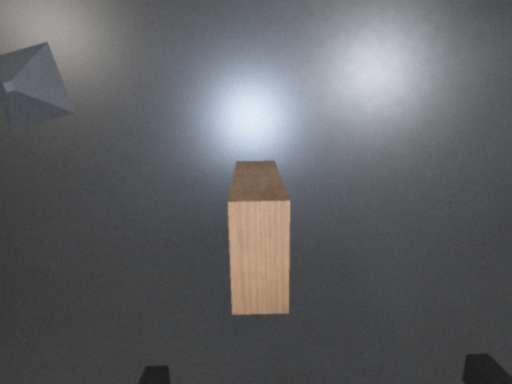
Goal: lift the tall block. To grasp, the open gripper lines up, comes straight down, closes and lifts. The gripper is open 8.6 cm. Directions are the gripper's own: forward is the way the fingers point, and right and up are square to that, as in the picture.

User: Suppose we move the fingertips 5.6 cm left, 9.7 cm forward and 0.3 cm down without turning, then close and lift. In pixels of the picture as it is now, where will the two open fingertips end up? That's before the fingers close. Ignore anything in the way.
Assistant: (108, 250) and (262, 245)

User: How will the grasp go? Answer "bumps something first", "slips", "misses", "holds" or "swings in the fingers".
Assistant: bumps something first

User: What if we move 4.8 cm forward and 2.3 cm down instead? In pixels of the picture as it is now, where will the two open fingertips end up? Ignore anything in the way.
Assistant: (198, 336) and (393, 329)
